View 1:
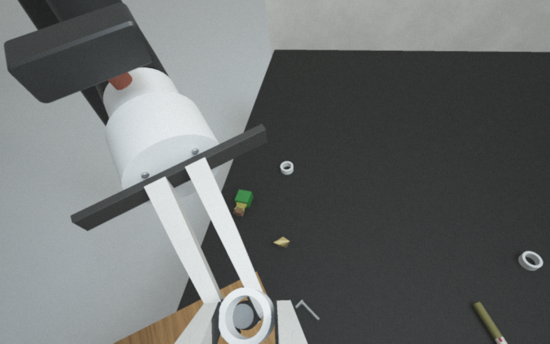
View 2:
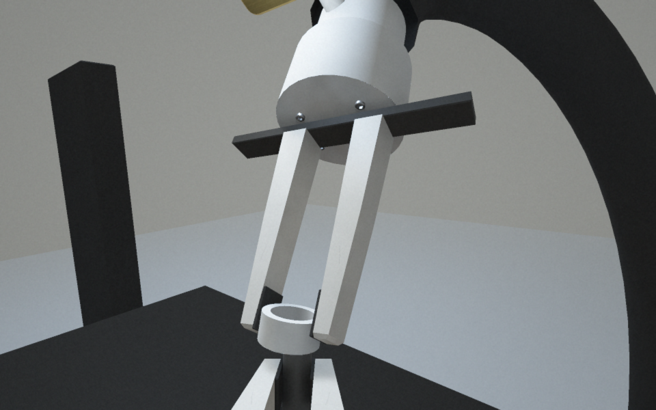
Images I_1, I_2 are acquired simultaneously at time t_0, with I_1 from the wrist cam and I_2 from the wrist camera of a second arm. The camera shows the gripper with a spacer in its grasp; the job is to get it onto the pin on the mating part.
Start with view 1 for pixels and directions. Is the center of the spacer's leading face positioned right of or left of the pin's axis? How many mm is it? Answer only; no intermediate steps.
4 mm right
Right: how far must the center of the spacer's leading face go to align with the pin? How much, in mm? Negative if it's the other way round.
-4
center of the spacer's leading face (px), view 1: [250, 316]
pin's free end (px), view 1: [242, 316]
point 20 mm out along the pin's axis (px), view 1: [237, 317]
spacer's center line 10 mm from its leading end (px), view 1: [245, 316]
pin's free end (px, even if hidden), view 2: [297, 349]
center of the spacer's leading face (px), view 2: [288, 341]
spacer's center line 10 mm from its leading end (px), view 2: [292, 316]
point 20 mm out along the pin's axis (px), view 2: [297, 296]
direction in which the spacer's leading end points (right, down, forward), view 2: [-0.15, 0.99, -0.01]
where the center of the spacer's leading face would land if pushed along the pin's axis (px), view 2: [288, 348]
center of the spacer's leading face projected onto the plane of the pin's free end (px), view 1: [250, 316]
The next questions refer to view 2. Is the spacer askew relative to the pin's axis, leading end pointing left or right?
left
